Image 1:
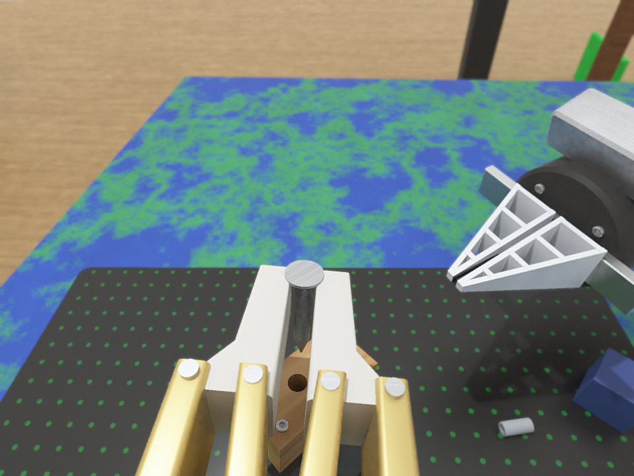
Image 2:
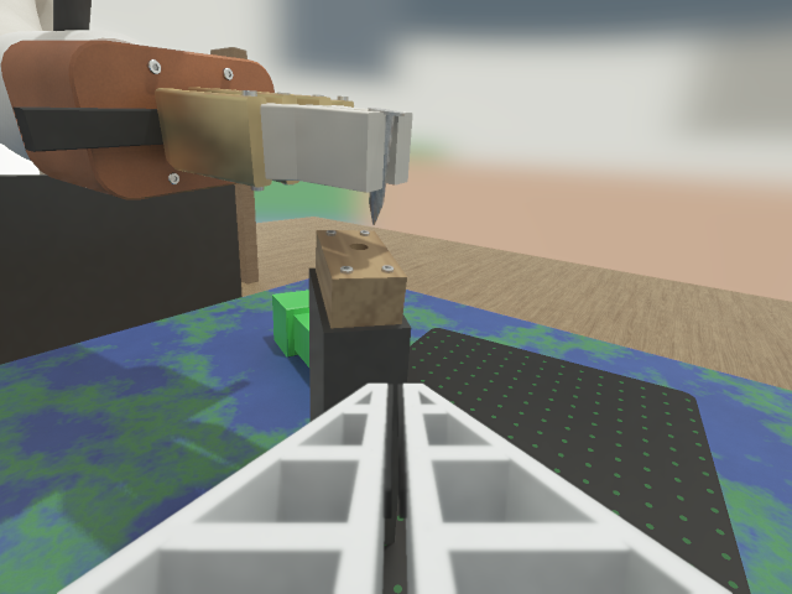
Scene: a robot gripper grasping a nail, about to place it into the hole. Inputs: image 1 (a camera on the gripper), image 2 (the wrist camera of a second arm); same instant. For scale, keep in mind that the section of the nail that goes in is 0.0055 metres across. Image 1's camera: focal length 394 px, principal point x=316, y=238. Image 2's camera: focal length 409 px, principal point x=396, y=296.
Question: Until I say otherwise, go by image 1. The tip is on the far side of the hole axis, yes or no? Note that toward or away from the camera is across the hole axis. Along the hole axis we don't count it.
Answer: Yes
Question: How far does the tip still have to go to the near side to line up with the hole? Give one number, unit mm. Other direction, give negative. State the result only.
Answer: 6
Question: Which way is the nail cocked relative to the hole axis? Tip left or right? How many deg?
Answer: 0.5° right
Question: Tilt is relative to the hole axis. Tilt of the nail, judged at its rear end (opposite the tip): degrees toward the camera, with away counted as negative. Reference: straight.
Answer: -2.2°
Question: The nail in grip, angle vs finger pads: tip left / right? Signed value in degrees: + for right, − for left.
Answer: 1.2
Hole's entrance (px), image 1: x=297, y=382
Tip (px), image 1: x=301, y=351
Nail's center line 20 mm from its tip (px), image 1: x=302, y=314
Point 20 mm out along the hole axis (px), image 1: x=299, y=350
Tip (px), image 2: x=373, y=224
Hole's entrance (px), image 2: x=358, y=246
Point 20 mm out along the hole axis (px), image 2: x=362, y=195
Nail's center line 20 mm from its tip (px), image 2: x=380, y=169
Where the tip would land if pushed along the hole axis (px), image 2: x=371, y=251
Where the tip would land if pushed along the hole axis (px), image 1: x=300, y=367
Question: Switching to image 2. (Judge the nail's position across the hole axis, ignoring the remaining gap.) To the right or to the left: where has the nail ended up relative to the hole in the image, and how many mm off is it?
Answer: To the right, 5 mm
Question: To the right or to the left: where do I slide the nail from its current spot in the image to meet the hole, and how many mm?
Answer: To the left, 5 mm
